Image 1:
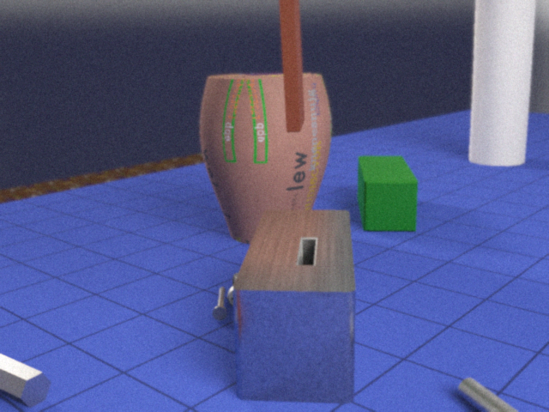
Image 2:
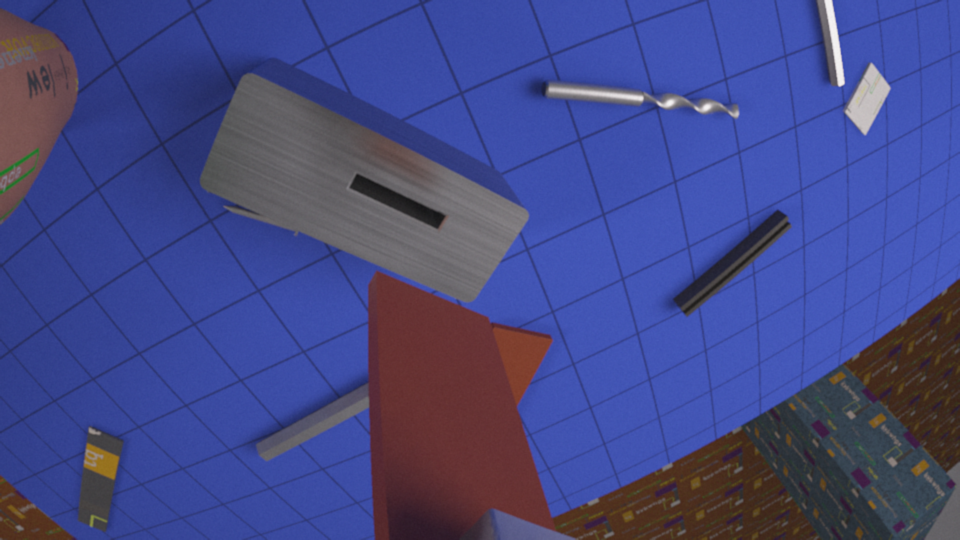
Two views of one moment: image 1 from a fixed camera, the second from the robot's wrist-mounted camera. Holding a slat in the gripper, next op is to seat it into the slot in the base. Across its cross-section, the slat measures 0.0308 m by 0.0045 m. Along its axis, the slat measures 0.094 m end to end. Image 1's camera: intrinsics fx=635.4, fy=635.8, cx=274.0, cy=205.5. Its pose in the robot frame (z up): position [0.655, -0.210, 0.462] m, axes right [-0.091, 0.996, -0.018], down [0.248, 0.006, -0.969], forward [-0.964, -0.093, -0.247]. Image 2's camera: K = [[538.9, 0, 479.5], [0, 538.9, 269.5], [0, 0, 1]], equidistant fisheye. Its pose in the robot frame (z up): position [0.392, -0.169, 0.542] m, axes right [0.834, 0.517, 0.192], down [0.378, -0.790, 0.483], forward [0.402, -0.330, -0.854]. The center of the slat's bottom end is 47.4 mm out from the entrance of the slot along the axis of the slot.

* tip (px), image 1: (296, 126)
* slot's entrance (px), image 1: (307, 250)
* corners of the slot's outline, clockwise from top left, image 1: (302, 237), (316, 237), (313, 264), (298, 264)
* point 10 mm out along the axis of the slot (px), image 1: (307, 224)
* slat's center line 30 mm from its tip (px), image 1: (291, 36)
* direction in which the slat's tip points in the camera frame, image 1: [0.06, 0.97, 0.24]
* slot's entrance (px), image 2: (398, 202)
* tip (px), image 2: (430, 301)
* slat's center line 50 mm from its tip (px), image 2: (460, 468)
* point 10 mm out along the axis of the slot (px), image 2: (400, 215)
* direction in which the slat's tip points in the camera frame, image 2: [-0.17, -0.52, 0.84]
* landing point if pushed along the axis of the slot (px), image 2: (413, 221)
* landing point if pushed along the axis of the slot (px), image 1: (297, 256)
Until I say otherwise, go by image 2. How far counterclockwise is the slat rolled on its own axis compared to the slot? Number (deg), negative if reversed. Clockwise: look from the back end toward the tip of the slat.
0
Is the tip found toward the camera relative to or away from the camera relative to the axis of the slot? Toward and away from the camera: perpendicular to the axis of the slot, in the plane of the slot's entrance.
away
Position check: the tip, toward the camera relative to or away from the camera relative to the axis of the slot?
away
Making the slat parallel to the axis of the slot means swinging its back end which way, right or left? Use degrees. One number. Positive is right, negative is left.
1
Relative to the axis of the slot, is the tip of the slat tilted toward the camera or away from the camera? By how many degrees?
toward, 2 degrees
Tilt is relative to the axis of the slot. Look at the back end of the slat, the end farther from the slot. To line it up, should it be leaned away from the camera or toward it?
Toward it
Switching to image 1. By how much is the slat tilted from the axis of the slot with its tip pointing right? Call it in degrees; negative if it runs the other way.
2
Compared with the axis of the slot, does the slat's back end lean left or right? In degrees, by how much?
left, 2 degrees
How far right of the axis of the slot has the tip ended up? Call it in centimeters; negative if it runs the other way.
-0.4
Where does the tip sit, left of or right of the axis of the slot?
left
